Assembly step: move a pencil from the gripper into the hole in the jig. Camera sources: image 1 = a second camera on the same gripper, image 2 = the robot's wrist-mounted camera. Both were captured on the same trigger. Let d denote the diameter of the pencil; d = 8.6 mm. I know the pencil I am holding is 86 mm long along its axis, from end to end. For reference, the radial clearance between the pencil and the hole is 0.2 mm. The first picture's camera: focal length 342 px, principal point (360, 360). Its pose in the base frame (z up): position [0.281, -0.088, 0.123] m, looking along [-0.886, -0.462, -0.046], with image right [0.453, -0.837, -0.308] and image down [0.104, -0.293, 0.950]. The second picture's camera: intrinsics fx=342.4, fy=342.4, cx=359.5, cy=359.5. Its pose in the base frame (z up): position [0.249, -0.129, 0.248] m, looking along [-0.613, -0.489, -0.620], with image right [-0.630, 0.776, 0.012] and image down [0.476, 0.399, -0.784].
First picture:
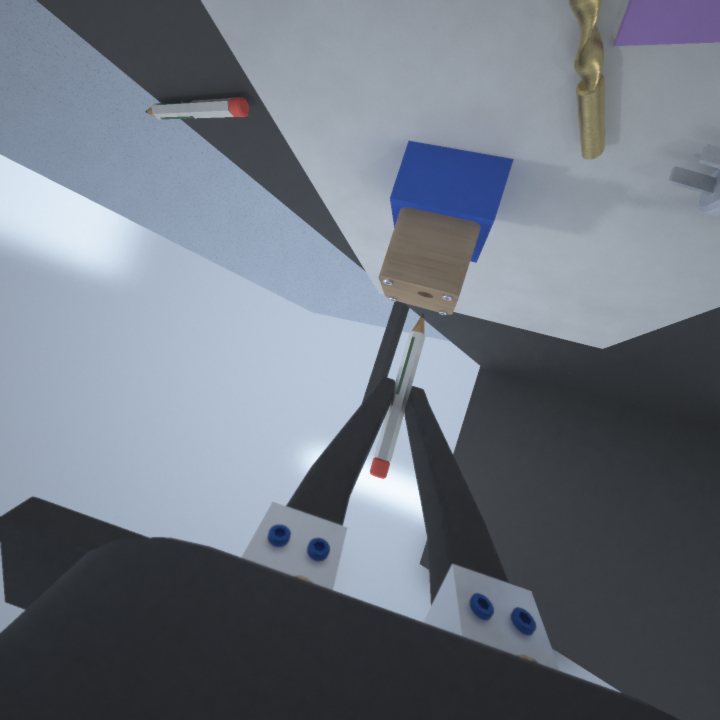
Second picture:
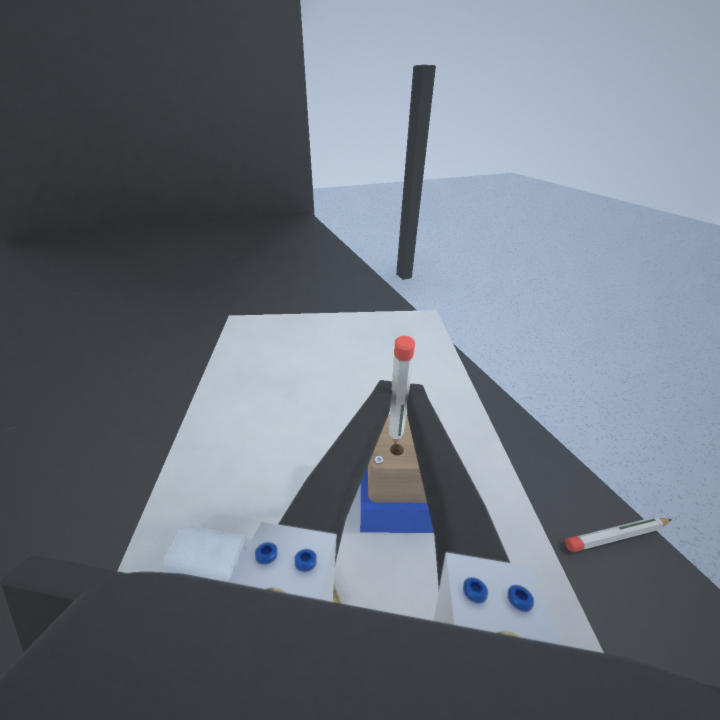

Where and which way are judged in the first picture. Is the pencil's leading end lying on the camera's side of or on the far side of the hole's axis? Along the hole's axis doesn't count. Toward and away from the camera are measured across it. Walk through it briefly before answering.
The first picture: leading end at (423, 313), hole at (425, 294)
The second picture: leading end at (395, 443), hole at (396, 449)
Let g be the gap along the axis, d the offset away from the first picture's camera, and s the offset to the right in the first picture
s ≈ 2.0 mm
In the first picture it looks 9.6 mm out along the axis: 0.96 g + 0.28 d = 9.6
In the second picture it looks 3.5 mm out along the axis: 0.61 g + 0.79 d - 0.09 s = 3.5
Solving: g = 11.2 mm, d = -4.0 mm
Answer: camera's side
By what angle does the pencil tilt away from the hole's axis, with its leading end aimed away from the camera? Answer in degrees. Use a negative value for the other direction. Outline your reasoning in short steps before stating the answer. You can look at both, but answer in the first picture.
If it were straight, the pencil would be seen about 77° from end-on
It's seen about 68° from end-on
Its tail end leans 77 - 68 = 9° towards the camera, so its leading end points away from the camera
Answer: +9
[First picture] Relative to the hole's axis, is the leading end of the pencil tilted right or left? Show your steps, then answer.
Leading end at (423, 313)
50 mm back along its center line: (397, 404)
If it were straight, that would be at (394, 404)
The difference has a component of 2.8 px right
At about 1.98 px/mm, that's 2.8 / 1.98 = 1.4 mm
Its tail end leans asin(1.4 / 50) = 2° that way, so its leading end points left
Answer: left
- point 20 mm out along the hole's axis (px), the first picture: (414, 329)
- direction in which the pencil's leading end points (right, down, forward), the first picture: [0.29, -0.93, 0.21]
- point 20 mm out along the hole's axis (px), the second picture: (399, 428)
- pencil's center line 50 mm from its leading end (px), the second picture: (400, 393)
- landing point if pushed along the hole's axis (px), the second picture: (393, 454)
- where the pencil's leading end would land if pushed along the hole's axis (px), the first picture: (429, 293)
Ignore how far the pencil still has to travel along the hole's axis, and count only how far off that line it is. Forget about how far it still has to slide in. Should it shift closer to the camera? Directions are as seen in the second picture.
No
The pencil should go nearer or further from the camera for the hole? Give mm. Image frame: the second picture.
Further, 4.2 mm.
